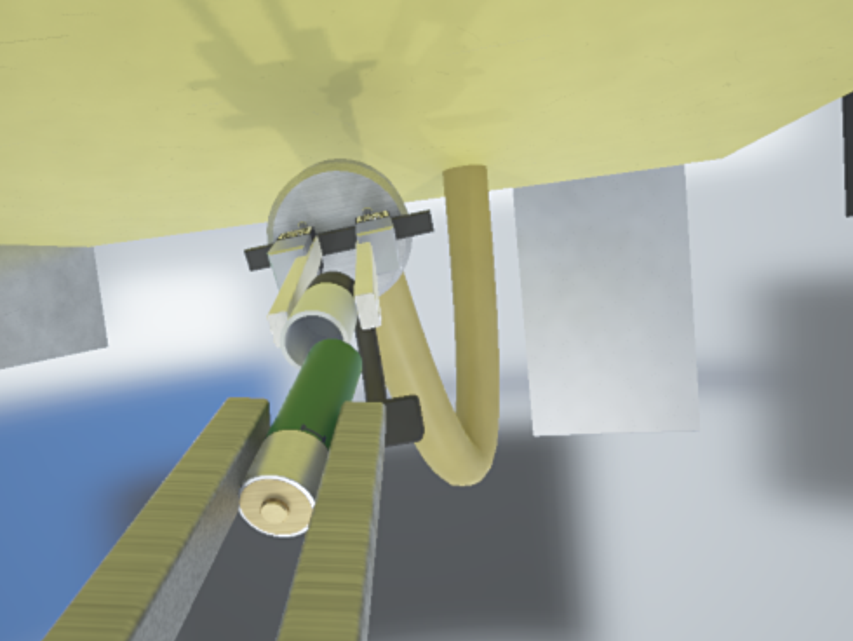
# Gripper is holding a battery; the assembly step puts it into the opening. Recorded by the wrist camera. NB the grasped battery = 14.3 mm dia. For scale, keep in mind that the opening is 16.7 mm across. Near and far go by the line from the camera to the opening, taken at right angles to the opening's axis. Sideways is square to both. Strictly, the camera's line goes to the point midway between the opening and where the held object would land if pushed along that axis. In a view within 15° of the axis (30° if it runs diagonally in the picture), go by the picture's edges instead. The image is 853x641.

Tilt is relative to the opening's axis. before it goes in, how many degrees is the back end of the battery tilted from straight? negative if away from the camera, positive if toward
-6°
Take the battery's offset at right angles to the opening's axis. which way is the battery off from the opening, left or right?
right
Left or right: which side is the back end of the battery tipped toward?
Left
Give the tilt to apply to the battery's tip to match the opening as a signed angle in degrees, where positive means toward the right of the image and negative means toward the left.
-2°
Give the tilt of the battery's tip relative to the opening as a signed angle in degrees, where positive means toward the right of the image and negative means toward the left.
+2°
